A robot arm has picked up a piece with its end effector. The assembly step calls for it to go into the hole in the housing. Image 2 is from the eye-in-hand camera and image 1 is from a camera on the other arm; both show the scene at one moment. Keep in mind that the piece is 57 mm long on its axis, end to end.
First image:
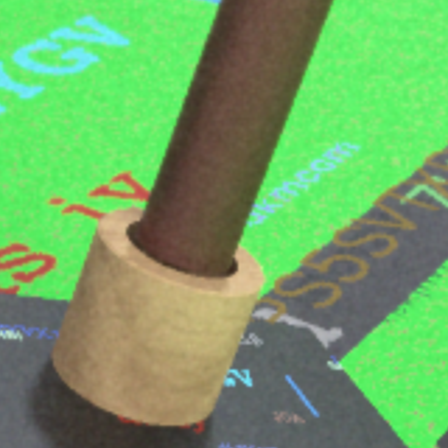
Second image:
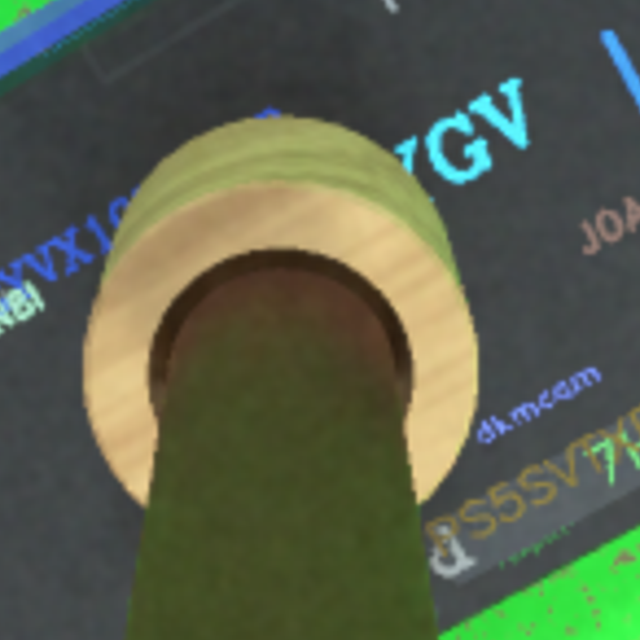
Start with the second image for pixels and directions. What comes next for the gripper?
It's lined up and straight, so slide it straight in.
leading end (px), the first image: (183, 247)
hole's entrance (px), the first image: (182, 248)
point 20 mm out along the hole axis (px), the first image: (234, 112)
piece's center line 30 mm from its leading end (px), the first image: (261, 40)
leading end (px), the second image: (281, 378)
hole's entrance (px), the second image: (280, 378)
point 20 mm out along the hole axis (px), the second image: (280, 495)
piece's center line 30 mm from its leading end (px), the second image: (281, 570)
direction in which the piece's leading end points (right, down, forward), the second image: [0.00, -0.36, 0.93]
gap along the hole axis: 0.2 mm
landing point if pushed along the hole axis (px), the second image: (281, 378)
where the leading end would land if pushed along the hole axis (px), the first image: (183, 248)
